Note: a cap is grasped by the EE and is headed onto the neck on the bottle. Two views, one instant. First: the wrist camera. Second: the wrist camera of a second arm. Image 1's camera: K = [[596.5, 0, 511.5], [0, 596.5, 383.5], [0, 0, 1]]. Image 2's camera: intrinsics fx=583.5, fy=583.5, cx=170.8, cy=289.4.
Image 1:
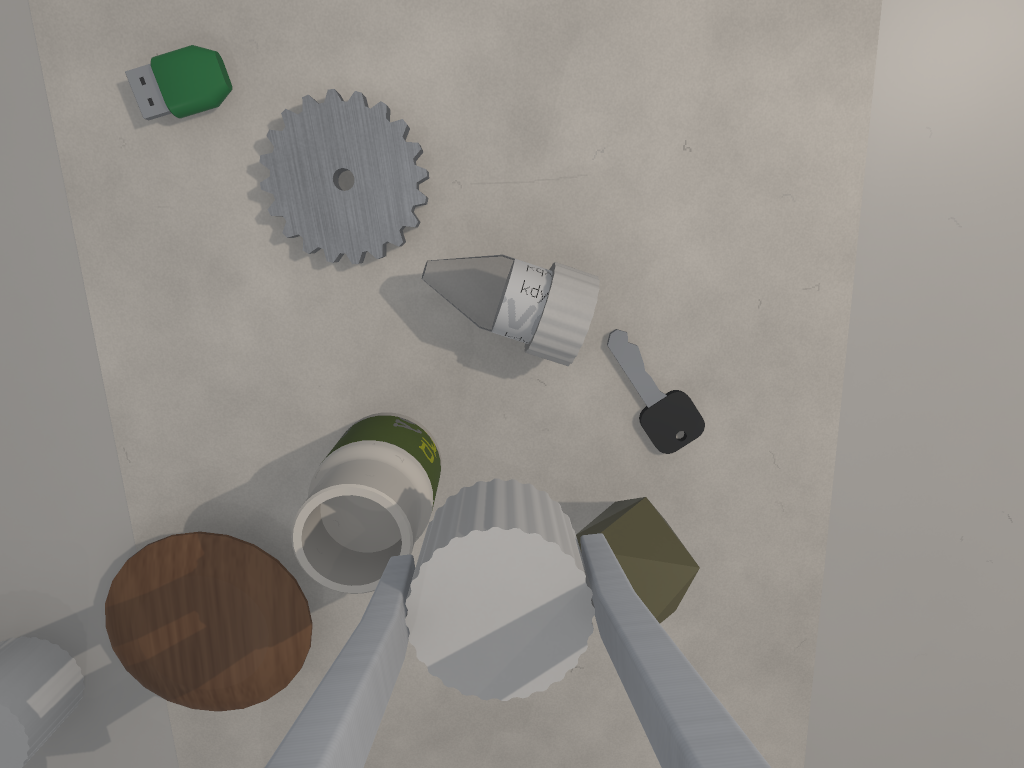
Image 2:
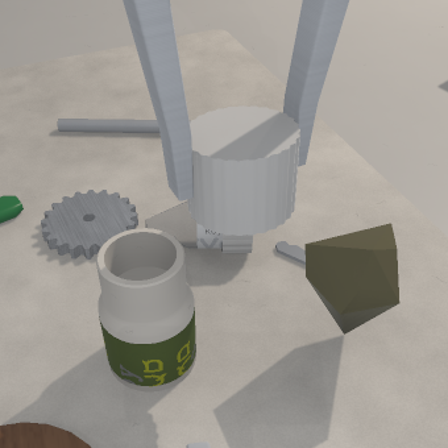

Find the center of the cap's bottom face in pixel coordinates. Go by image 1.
(500, 552)

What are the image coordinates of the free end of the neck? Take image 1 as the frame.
(351, 541)

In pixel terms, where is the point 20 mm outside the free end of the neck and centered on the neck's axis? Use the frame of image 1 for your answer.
(332, 581)

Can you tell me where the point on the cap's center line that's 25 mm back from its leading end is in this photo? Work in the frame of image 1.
(500, 604)

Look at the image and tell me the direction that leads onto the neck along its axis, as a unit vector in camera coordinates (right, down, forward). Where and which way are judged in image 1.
[-0.03, -0.23, 0.97]

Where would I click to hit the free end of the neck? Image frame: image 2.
(140, 255)

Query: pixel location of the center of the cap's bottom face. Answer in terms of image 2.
(241, 204)

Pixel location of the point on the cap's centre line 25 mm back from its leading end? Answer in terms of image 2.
(240, 143)

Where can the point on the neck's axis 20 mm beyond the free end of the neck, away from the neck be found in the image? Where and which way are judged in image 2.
(135, 212)

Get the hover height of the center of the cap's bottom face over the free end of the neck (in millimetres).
11.2 mm

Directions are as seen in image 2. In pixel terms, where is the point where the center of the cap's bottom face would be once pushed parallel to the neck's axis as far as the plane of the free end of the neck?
(240, 227)

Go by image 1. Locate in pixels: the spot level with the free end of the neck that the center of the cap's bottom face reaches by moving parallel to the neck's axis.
(500, 531)

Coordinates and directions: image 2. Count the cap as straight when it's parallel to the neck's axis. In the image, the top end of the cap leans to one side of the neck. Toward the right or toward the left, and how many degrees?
Toward the left, 2°

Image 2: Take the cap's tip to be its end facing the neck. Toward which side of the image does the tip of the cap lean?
Right

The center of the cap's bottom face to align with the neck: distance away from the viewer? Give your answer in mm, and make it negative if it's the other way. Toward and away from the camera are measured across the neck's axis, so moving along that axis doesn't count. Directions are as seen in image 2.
-13.9

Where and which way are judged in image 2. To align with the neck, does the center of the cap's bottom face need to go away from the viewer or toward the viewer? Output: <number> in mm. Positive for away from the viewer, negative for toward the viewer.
-13.9

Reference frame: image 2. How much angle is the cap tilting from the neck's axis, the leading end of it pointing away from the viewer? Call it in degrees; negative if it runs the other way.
-3

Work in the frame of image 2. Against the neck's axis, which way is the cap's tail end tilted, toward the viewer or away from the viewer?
away

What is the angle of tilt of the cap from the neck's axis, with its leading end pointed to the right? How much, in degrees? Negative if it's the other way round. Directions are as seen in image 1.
1
